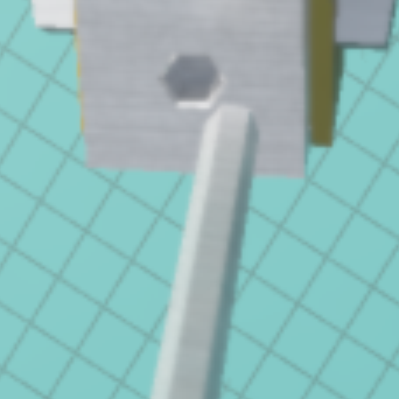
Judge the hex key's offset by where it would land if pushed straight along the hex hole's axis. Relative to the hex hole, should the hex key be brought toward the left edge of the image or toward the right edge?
It should be brought toward the left edge.
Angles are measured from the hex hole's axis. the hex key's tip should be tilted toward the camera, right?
yes
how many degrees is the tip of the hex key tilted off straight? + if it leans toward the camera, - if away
-9°
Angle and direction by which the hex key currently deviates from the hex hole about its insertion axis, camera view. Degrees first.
10° clockwise
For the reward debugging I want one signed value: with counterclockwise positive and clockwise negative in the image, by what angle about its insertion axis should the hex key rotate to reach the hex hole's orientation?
10°
